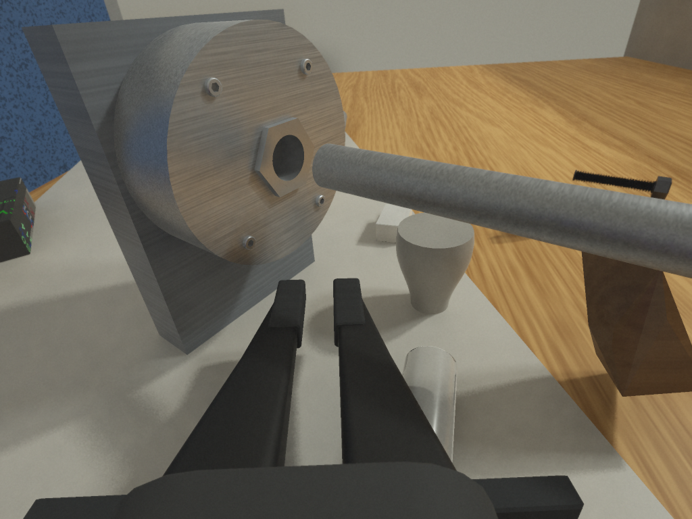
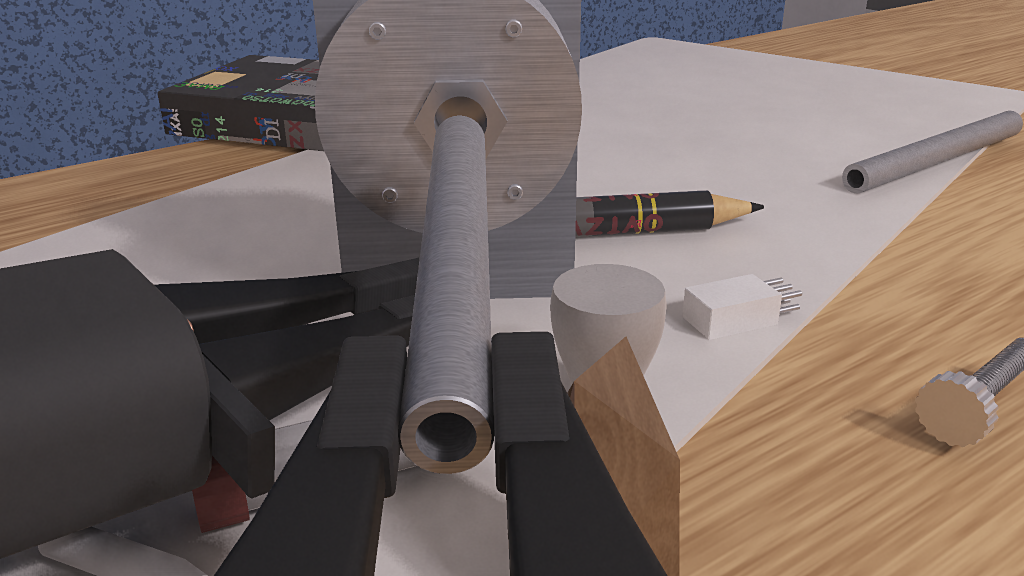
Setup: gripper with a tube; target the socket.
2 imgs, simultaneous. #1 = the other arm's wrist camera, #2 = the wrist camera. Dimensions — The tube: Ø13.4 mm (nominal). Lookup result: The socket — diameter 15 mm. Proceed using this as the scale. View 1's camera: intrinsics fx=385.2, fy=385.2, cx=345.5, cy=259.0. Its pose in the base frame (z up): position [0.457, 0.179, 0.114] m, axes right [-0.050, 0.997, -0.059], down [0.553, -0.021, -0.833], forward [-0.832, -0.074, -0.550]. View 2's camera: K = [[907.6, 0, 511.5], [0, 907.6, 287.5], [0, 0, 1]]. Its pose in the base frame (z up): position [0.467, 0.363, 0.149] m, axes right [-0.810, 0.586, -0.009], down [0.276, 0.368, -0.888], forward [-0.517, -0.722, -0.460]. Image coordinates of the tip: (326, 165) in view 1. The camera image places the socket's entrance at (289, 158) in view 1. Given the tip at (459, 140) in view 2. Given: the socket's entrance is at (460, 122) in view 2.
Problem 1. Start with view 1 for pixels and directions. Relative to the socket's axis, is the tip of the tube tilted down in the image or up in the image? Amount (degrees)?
0°
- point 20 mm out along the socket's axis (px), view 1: (336, 168)
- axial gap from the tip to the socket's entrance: 16.1 mm
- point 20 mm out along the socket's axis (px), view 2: (459, 145)
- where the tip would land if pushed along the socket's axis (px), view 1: (288, 158)
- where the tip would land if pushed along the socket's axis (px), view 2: (460, 122)
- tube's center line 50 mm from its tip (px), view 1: (486, 198)
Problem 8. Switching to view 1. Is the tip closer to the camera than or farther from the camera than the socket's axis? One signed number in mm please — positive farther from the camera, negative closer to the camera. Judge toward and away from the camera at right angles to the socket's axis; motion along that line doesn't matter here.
-0.1
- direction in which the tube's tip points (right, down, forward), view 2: [-0.04, -0.46, 0.89]
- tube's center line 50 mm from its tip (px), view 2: (456, 211)
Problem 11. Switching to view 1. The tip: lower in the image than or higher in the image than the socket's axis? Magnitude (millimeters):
higher, 0.1 mm
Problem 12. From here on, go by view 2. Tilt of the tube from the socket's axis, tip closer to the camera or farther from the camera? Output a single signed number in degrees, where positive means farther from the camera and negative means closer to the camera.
0
